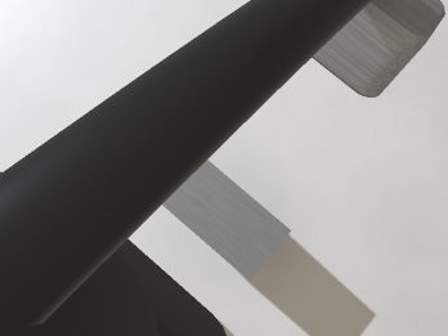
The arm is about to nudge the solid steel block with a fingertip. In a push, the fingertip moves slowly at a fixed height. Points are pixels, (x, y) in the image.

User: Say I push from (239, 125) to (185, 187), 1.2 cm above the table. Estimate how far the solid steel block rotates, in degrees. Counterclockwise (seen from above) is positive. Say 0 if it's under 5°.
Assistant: 31
